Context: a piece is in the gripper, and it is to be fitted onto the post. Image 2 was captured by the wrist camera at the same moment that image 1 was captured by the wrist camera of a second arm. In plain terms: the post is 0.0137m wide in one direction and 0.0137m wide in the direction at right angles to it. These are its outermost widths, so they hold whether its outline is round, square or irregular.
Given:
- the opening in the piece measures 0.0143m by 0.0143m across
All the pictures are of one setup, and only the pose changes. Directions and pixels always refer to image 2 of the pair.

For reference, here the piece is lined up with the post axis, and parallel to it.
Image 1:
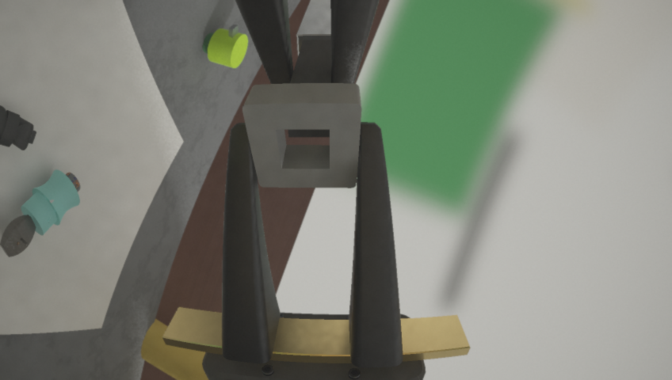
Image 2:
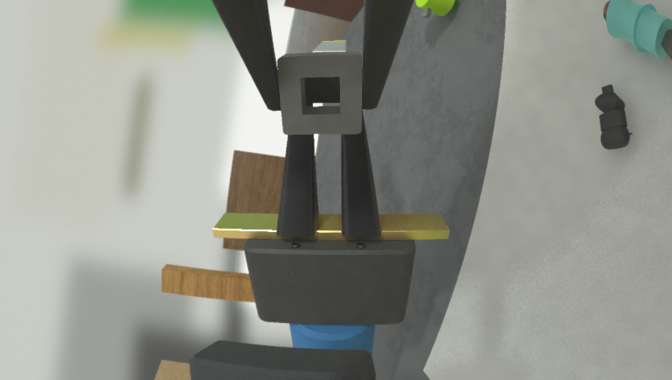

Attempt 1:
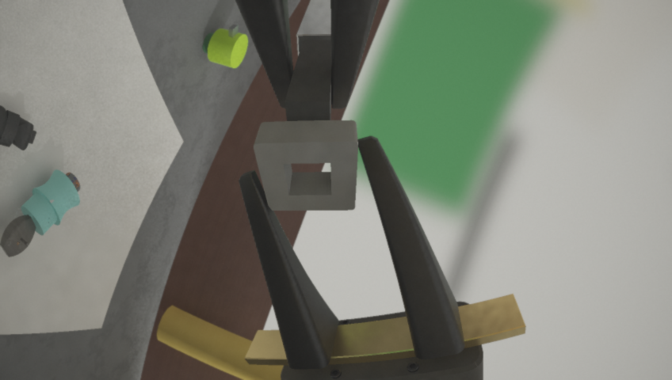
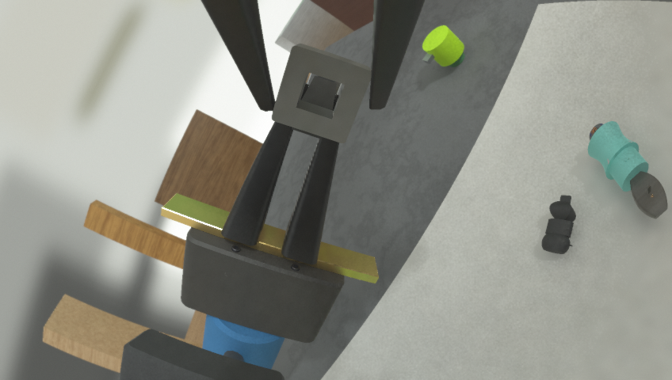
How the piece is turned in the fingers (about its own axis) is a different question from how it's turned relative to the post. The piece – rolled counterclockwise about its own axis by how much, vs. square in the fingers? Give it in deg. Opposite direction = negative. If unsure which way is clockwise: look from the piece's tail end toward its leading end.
-20
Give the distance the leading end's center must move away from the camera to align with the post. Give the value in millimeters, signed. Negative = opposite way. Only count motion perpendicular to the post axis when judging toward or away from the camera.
14.5
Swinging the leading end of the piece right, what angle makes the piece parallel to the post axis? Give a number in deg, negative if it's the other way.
-1
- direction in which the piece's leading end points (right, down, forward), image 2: [0.04, -0.52, 0.85]

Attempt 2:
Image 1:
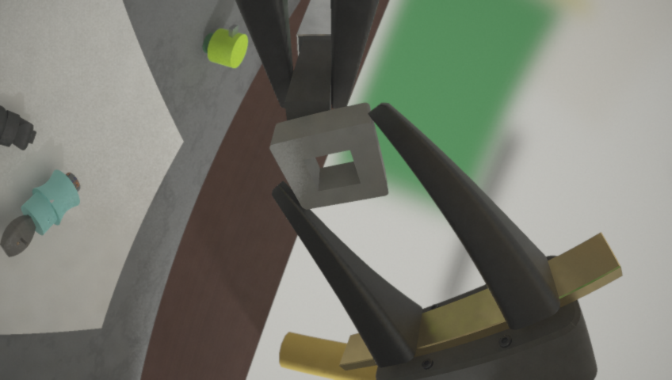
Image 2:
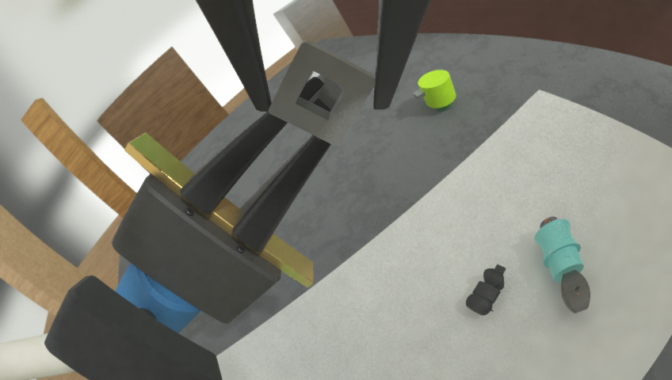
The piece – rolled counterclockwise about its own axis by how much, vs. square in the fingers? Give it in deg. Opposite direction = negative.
-30
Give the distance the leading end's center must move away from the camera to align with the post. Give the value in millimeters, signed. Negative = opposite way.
13.6
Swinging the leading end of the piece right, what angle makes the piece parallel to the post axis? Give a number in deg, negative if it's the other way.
0
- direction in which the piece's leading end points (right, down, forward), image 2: [0.03, -0.52, 0.85]

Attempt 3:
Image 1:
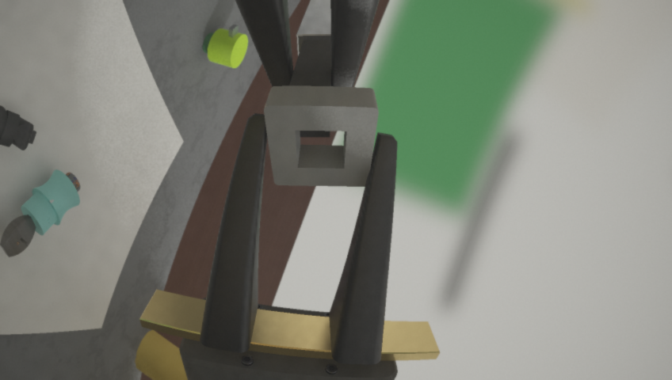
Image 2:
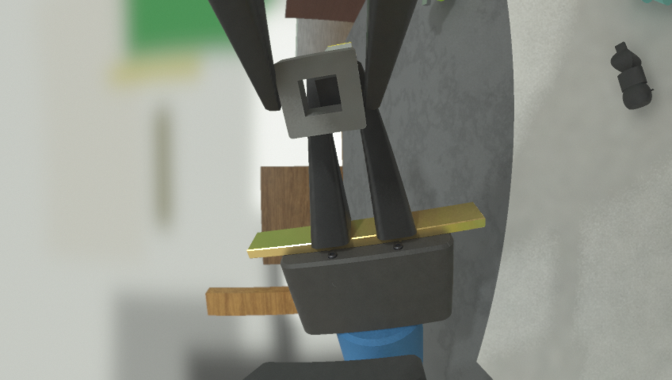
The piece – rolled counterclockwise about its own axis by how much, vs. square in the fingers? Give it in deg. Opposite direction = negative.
9
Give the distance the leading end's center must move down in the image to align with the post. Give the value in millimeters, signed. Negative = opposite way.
1.7
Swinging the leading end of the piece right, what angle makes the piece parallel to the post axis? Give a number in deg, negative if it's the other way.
-1
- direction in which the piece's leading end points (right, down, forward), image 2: [0.05, -0.51, 0.86]
